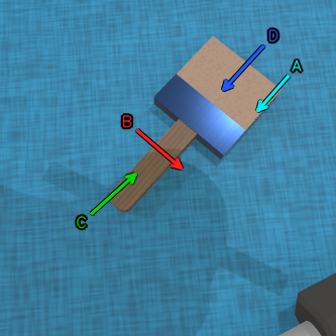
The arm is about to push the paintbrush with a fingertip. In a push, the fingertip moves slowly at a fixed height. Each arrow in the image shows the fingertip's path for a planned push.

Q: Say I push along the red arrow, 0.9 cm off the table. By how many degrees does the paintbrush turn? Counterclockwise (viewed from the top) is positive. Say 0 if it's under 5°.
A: 24
